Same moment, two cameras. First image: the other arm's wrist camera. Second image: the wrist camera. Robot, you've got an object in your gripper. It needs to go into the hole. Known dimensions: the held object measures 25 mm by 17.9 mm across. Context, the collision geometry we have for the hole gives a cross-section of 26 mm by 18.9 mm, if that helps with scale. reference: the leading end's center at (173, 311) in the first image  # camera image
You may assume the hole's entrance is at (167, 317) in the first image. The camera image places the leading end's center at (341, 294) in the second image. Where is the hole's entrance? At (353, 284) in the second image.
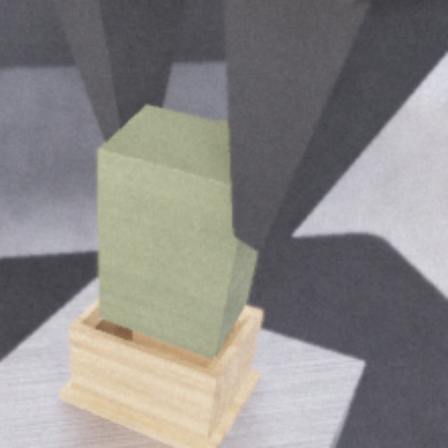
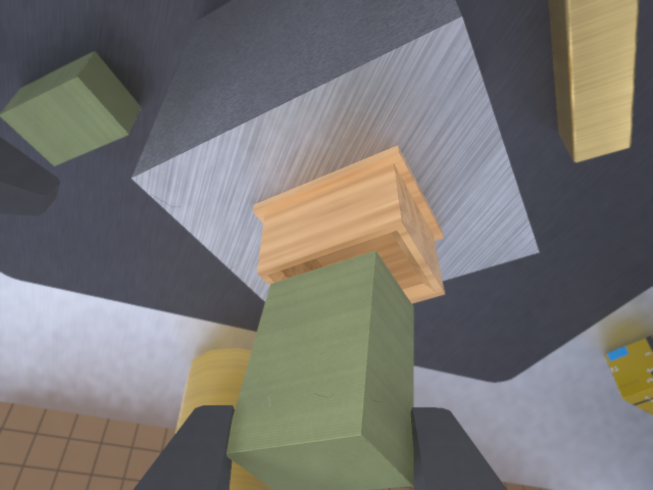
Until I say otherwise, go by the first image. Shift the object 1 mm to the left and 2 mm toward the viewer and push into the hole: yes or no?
No. That move goes the wrong way. Swing the object's rear end 8.2 deg away from the viewer, pivoting on its leading end. Twist it 2.4 deg clockwise, as seen from its rear end. Move the object 1 mm to the left and 2 mm away from the viewer. Then push it straight in.
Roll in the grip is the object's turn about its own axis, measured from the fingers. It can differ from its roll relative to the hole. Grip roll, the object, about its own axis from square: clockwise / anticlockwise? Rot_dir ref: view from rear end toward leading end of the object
anticlockwise
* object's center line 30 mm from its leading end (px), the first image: (188, 180)
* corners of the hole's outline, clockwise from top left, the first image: (92, 321), (134, 280), (241, 314), (206, 361)
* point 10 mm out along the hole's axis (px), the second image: (354, 323)
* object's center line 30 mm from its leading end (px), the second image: (323, 429)
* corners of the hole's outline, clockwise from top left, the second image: (279, 277), (391, 239), (424, 290), (321, 320)
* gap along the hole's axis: 3 mm
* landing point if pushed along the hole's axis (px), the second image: (341, 281)
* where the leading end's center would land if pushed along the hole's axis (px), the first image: (171, 324)
